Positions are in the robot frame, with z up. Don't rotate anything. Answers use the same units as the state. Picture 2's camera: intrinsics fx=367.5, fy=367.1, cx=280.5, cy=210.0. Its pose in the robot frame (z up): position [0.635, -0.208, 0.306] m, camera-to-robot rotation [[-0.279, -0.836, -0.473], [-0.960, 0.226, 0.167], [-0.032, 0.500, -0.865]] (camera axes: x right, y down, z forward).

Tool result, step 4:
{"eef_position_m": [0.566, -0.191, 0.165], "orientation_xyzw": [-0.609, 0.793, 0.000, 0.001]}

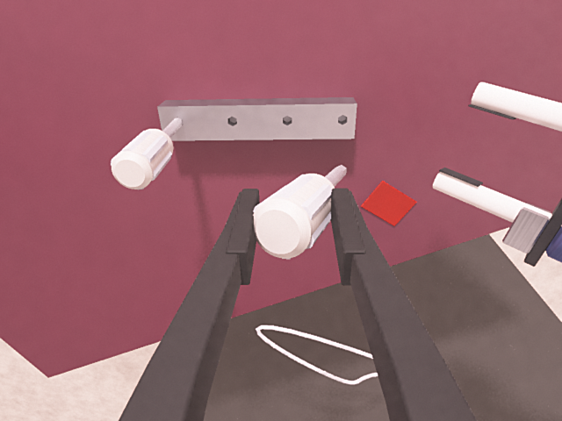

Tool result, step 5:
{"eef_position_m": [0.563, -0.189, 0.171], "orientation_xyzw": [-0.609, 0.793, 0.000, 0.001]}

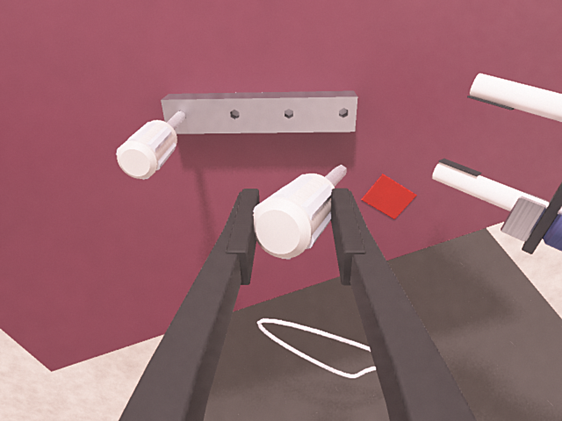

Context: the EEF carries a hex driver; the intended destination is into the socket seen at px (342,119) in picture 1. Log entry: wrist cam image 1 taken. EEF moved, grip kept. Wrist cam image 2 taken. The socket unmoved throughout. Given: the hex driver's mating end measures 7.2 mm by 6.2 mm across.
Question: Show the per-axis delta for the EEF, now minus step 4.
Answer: [-0.003, 0.002, 0.006]

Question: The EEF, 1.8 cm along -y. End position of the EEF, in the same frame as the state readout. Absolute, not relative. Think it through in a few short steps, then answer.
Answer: Now at [0.563, -0.189, 0.171]
Move by [0.000, -0.018, 0.000]
x: 0.563 + 0.000 = 0.563
y: -0.189 - 0.018 = -0.207
z: 0.171 + 0.000 = 0.171
Answer: [0.563, -0.207, 0.171]

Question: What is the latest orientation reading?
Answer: [-0.609, 0.793, 0.000, 0.001]
